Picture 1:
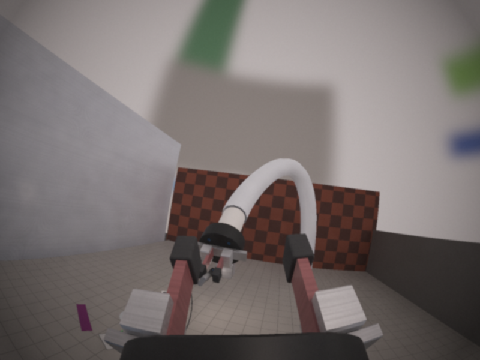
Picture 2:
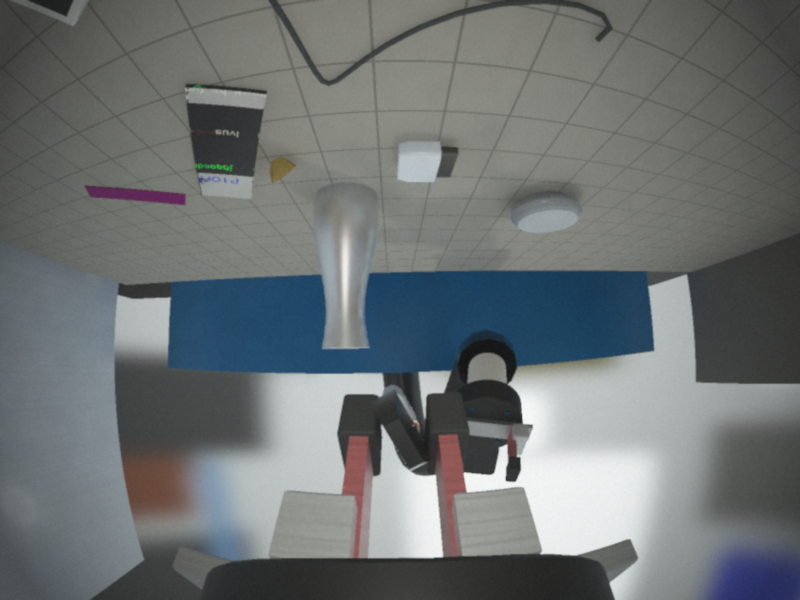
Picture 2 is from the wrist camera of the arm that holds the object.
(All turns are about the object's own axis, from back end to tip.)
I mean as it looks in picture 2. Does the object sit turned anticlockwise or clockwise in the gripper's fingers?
Anticlockwise

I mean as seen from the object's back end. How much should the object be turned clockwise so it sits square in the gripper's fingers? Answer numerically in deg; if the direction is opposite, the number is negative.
+28

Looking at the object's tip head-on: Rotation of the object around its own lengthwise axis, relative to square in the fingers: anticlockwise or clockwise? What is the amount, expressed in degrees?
28 deg clockwise
